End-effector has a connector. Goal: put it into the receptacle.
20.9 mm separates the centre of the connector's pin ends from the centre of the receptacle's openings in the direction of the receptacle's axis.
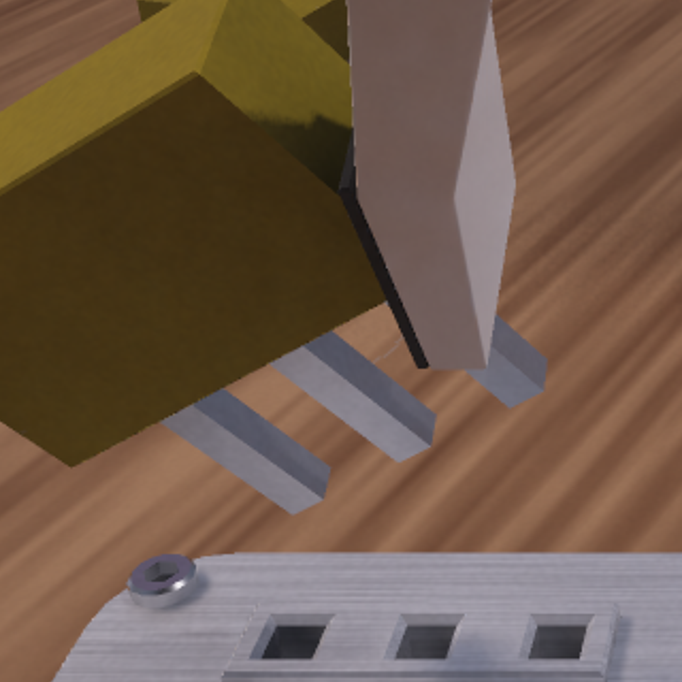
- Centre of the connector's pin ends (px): (417, 438)
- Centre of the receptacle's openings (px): (425, 636)
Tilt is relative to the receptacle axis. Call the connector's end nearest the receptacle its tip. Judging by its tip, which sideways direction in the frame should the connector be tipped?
Left
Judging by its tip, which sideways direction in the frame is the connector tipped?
Right
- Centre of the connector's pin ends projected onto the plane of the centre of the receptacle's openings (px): (446, 628)
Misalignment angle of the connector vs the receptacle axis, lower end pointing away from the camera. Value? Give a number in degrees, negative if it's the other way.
+5
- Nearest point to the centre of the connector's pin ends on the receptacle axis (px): (394, 445)
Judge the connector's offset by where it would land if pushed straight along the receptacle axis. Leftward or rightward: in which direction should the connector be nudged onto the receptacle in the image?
Leftward
